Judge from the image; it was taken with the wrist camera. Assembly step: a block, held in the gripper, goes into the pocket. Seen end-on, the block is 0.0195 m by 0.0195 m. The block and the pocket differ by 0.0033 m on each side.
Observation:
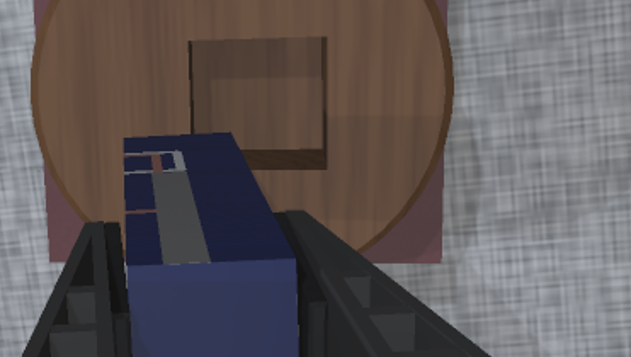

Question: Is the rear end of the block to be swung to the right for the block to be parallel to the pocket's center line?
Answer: No
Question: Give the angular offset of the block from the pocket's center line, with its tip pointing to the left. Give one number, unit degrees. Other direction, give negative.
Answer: 6
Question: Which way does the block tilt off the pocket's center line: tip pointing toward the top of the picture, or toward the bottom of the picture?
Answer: Down
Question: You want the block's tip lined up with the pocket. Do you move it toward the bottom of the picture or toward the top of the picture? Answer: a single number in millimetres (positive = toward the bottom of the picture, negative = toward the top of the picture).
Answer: -12.2
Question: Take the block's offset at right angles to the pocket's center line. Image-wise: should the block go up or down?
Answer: Up
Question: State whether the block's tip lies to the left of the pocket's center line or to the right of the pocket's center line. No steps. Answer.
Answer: Left
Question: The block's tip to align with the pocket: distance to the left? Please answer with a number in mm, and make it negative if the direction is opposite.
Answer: -14.0
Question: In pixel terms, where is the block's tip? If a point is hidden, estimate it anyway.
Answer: (179, 186)
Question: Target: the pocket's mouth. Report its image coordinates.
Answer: (258, 105)
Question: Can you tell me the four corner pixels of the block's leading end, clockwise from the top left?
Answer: (123, 137), (230, 131), (234, 235), (128, 240)
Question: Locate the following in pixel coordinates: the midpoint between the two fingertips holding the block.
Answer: (195, 272)
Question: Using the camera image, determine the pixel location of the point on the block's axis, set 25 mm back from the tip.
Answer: (187, 225)
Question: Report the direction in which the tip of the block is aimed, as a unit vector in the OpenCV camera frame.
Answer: [0.06, -0.18, 0.98]
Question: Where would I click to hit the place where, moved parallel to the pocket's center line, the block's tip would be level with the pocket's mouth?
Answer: (183, 162)
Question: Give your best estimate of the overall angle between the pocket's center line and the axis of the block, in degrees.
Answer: 7
